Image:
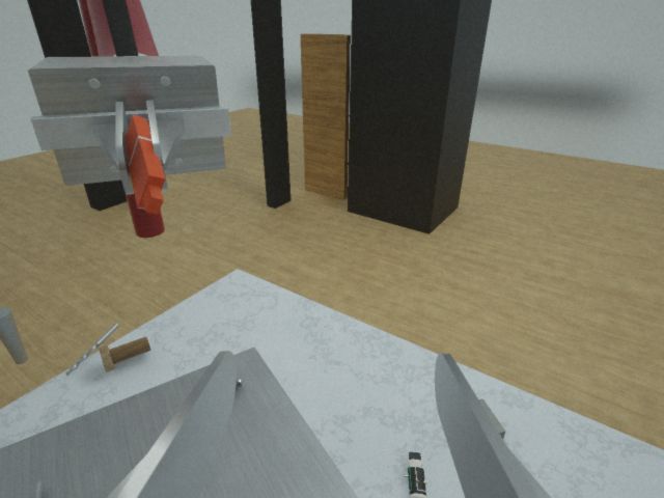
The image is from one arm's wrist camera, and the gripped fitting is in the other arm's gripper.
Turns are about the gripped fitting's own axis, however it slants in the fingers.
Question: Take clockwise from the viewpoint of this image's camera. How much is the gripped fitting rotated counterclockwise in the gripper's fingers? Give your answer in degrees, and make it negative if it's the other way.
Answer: -26
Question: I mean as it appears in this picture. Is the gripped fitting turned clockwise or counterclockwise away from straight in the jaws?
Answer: clockwise
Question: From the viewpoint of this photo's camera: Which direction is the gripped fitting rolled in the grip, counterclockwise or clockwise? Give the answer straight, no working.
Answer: clockwise
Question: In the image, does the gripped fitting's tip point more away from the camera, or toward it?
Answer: toward
